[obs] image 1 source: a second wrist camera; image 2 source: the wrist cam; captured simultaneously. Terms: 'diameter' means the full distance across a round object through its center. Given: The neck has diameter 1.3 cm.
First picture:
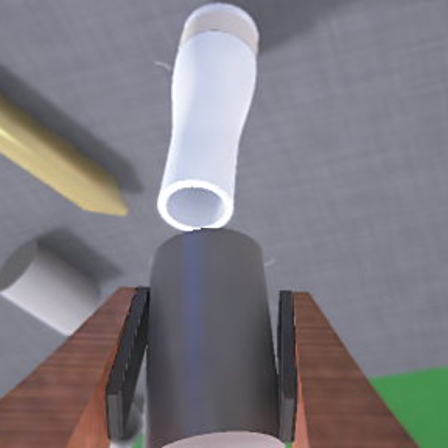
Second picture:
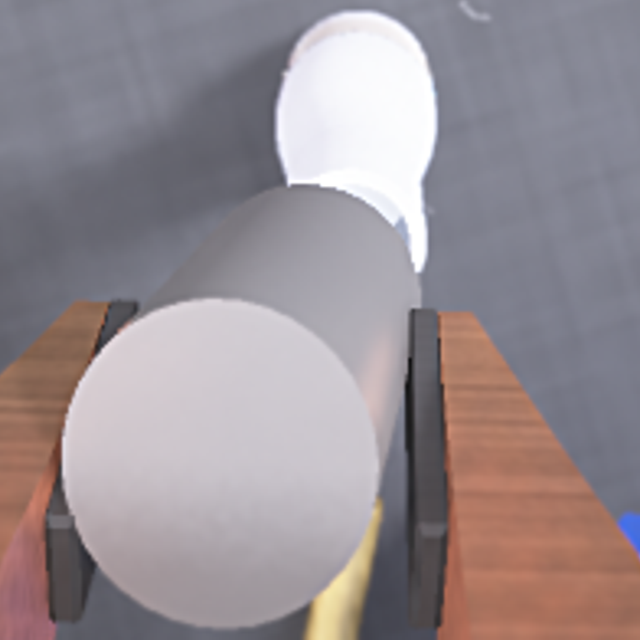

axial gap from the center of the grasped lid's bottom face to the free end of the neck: 11 mm
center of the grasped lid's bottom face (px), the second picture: (307, 298)
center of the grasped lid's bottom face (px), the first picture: (207, 260)
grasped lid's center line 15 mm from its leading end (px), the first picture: (210, 352)
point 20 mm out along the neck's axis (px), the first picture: (180, 309)
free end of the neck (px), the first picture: (195, 207)
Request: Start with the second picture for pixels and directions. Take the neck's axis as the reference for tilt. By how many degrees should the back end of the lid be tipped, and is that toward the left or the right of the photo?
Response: 8°, toward the right.
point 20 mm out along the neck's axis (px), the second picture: (345, 347)
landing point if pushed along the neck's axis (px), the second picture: (314, 245)
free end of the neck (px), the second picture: (350, 244)
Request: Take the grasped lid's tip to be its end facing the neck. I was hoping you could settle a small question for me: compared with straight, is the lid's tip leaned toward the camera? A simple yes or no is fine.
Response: No
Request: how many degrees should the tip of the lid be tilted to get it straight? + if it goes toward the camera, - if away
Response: +5°
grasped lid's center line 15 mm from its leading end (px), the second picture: (268, 371)
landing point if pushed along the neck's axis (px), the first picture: (213, 207)
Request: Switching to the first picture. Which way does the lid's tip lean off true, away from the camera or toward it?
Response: Toward
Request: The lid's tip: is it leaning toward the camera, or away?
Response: toward
